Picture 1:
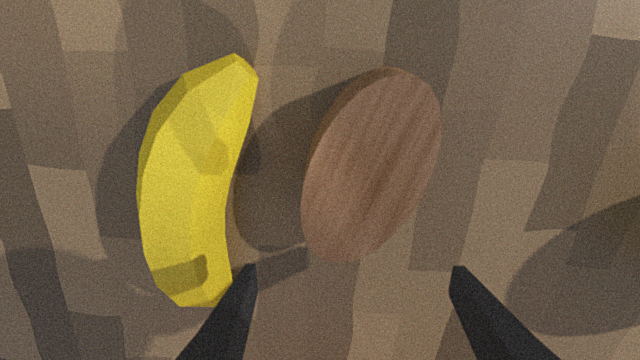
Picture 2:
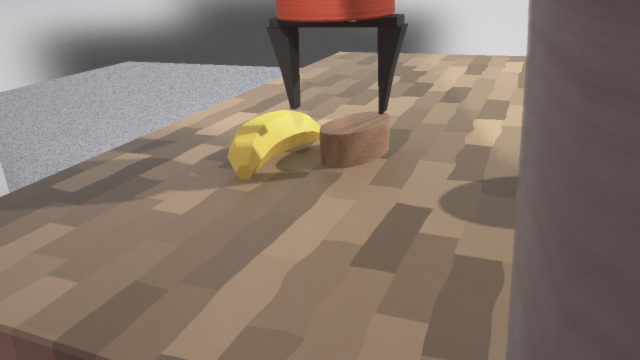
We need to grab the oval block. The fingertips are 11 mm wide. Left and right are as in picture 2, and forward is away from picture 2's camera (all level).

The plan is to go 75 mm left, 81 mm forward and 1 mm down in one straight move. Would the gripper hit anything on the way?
No.
